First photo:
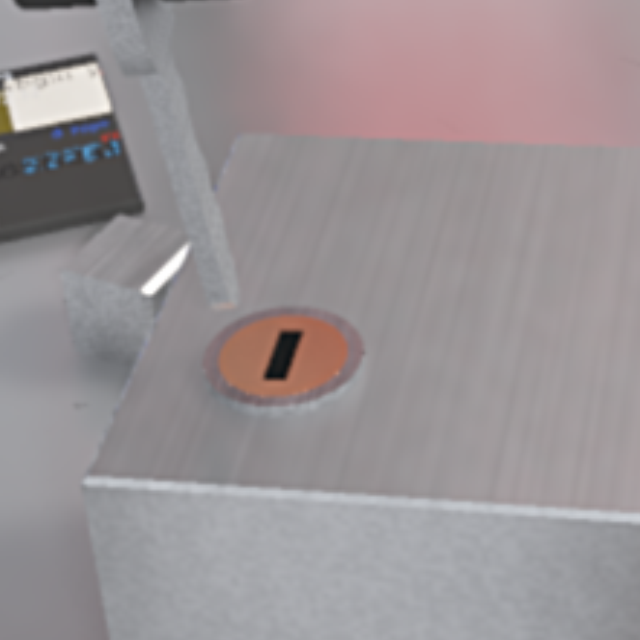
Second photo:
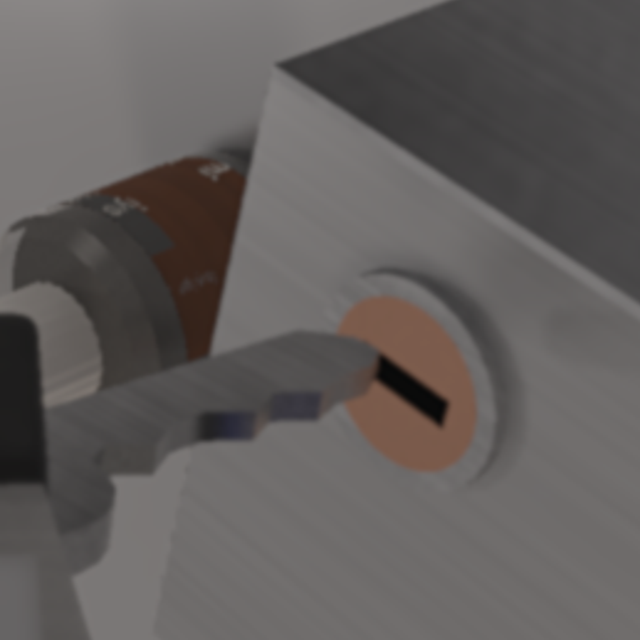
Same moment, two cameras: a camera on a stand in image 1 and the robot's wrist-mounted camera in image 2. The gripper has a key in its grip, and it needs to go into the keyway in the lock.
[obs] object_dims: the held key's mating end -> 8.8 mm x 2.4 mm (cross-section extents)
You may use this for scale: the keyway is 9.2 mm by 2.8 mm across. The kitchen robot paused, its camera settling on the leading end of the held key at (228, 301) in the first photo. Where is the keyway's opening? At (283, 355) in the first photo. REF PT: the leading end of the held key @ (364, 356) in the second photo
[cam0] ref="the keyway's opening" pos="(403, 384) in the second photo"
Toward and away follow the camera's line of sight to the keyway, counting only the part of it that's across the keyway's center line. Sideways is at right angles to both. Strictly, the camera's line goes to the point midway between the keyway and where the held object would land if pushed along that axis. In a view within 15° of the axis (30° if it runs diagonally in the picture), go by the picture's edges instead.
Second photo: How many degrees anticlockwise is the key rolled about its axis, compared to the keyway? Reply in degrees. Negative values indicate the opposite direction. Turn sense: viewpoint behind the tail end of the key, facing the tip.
10.5

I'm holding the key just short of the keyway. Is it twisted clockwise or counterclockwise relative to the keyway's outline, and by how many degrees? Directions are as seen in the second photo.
Counterclockwise, 10.5 degrees.

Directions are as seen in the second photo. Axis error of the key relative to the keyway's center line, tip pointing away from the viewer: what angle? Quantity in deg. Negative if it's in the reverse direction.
5.6

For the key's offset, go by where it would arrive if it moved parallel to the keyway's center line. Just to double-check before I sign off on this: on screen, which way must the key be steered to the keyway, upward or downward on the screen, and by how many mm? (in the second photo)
Downward, 3 mm

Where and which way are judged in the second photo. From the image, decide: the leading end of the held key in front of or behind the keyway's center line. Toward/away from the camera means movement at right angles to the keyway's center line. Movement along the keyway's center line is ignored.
in front

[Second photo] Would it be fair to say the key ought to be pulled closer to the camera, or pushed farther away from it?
pushed

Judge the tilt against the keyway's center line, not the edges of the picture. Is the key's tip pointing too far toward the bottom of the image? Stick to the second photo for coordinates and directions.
Yes

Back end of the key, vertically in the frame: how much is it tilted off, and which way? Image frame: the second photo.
4.9°, up
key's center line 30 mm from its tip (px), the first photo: (161, 77)
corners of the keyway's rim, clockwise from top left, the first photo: (280, 329), (304, 331), (286, 381), (261, 379)
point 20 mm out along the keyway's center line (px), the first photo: (265, 210)
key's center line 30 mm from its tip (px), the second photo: (84, 448)
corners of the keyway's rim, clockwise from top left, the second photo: (364, 339), (450, 401), (442, 429), (357, 367)
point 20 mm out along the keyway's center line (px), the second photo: (227, 471)
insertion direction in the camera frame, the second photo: [0.76, -0.26, 0.60]
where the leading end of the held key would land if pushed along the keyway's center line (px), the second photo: (422, 328)
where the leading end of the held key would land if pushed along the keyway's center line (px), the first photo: (234, 350)

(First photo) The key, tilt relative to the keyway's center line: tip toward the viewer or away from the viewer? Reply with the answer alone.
toward

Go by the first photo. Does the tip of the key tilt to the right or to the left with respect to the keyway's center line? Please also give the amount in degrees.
right, 7.2°
